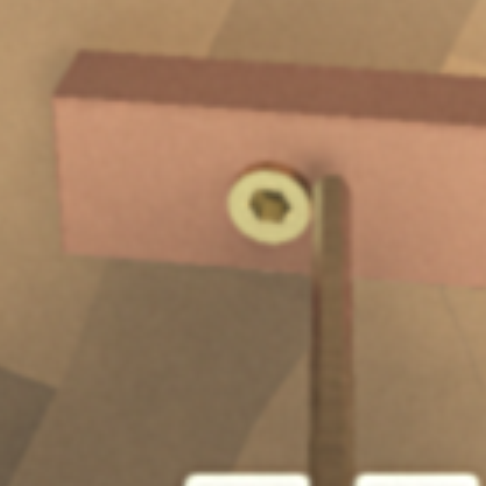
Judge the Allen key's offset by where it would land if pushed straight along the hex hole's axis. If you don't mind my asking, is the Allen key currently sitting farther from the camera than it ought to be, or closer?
closer
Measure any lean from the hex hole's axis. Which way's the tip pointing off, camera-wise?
Away from the camera.
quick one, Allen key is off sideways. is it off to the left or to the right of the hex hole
to the right
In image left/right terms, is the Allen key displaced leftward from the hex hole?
No
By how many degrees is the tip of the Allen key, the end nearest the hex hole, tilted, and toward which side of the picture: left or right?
8° to the left
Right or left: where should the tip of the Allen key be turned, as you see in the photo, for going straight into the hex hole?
right
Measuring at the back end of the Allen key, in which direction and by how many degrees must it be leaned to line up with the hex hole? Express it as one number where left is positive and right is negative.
+8°
